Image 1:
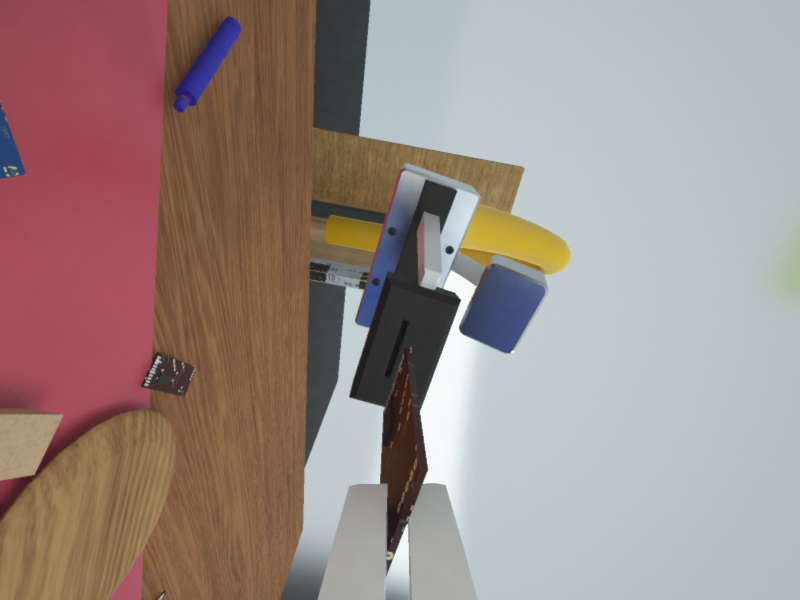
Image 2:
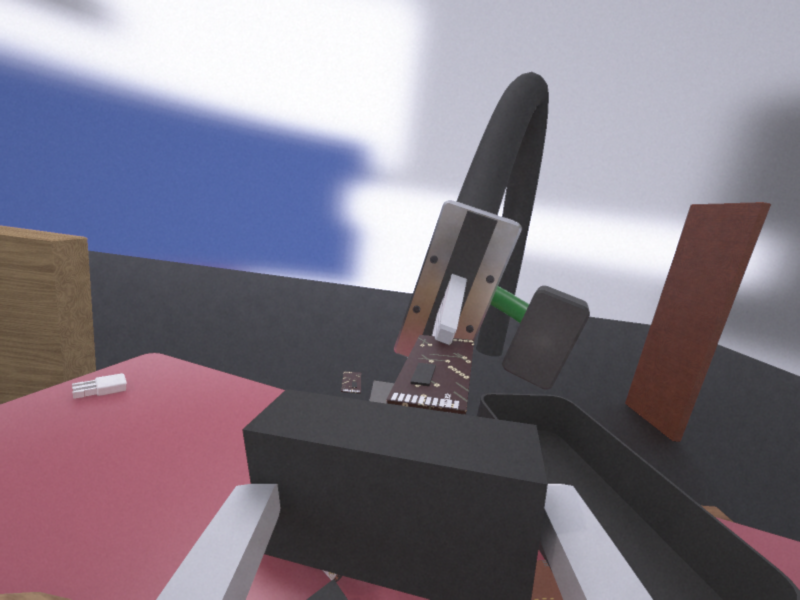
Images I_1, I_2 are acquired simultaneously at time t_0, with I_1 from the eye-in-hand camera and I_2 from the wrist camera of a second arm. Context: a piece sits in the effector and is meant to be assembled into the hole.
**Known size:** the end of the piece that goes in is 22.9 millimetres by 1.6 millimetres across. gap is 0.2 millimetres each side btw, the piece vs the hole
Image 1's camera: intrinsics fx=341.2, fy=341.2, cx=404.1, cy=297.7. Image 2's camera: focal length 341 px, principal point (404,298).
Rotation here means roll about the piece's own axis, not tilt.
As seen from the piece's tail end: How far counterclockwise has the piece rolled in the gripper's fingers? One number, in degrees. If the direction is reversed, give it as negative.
-18
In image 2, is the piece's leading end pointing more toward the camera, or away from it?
toward
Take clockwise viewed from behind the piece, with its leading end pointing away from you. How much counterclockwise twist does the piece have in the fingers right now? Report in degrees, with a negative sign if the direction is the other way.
-18
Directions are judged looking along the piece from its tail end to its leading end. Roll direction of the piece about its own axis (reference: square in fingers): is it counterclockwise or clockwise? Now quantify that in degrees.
18 degrees clockwise
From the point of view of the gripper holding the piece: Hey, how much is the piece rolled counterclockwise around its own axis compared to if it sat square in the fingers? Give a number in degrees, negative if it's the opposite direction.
-18
